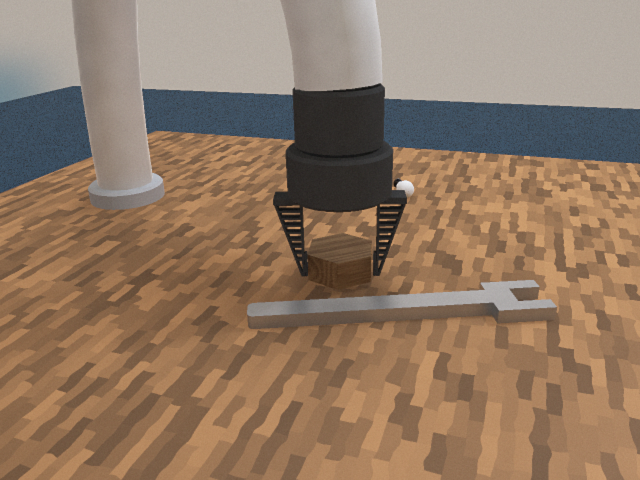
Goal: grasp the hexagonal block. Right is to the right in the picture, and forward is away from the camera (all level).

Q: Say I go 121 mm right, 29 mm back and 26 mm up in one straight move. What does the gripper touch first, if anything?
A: The hexagonal block
